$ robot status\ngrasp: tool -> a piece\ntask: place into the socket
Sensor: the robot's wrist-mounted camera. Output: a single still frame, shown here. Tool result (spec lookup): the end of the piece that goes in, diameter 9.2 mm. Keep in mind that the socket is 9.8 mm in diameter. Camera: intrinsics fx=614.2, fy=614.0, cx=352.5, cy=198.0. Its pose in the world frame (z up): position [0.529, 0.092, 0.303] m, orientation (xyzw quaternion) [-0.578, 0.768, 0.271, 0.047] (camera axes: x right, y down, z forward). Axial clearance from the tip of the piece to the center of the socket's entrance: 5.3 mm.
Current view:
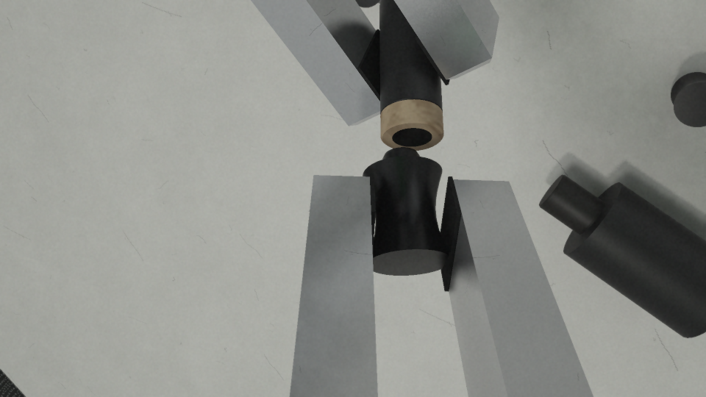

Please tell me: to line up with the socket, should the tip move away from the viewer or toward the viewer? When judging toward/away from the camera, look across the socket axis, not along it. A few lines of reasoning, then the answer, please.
Tip at (400, 155), socket at (412, 137)
Gap along the axis ≈ 5.3 mm
Pushed straight in, it lands at (400, 135)
Its miss has a component of 2.6 px toward the viewer
Scale that way ≈ 1.93 px/mm
Offset = 2.6 / 1.93 = 1.3 mm
Answer: Away
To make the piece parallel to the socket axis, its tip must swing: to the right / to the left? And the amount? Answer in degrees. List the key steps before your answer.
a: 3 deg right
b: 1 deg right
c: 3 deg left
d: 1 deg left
Tip at (400, 155)
20 mm back along its center line: (406, 233)
If it were straight, that would be at (402, 234)
The difference has a component of 4.3 px to the right
At about 4.42 px/mm, that's 4.3 / 4.42 = 1.0 mm
Its tail end leans asin(1.0 / 20) = 3° that way, so its tip points to the left
Answer: a
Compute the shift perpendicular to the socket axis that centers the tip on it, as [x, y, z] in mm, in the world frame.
[-1.6, -2.0, -1.8]
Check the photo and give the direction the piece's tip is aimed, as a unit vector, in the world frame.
[0.75, 0.05, -0.66]
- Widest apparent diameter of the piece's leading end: 34 px
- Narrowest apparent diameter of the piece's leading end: 16 px
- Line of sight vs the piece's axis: 62 deg
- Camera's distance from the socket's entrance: 15.2 cm
